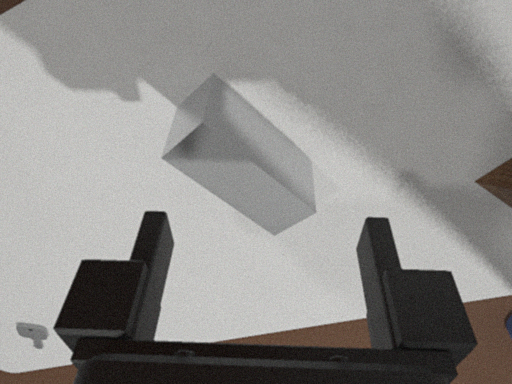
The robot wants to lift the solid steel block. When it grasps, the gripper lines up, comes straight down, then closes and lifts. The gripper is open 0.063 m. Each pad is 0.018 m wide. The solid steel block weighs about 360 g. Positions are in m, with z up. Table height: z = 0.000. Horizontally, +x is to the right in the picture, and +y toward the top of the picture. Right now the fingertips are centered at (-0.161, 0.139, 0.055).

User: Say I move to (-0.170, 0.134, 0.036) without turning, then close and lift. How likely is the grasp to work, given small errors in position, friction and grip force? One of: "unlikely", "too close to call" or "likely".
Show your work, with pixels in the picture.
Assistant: Open fingertips: (160, 194) and (326, 198)
Their height above the table: 0.036 m
Way in: clear.
Between the pads: nothing. They close 0.004 m short of it.
Answer: unlikely

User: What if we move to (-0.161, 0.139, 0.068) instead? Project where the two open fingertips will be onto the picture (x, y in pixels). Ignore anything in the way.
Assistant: (164, 256) and (365, 263)

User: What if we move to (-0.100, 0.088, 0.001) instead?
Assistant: (322, 209) and (443, 212)

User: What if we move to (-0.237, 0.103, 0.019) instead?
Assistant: (38, 209) and (170, 212)

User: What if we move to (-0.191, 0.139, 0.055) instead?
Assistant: (83, 223) and (269, 229)

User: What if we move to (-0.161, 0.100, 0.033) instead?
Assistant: (194, 241) and (335, 245)

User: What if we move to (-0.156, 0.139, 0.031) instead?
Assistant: (197, 177) and (364, 181)

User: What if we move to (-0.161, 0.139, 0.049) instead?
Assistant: (175, 213) and (357, 218)
